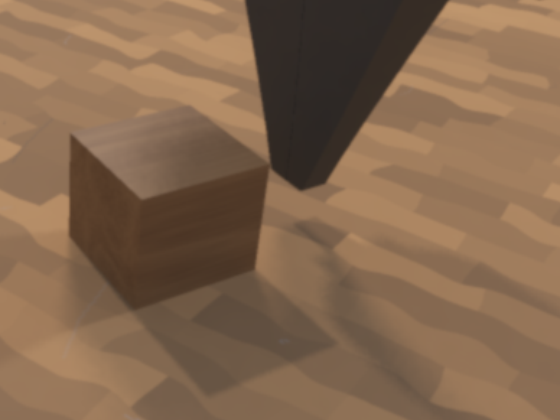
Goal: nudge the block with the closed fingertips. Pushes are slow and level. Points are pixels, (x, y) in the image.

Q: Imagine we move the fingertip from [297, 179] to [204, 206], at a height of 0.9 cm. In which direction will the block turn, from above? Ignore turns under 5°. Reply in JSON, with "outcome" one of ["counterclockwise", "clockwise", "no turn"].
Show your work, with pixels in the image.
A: In the image, it goes mostly left.
The center of mass is at [163, 201]. Projected to the push's height, it's at [162, 218].
The push's line passes through the center of mass.
Pushing left, through the center of mass, slides it with almost no turn.
Answer: {"outcome": "no turn"}
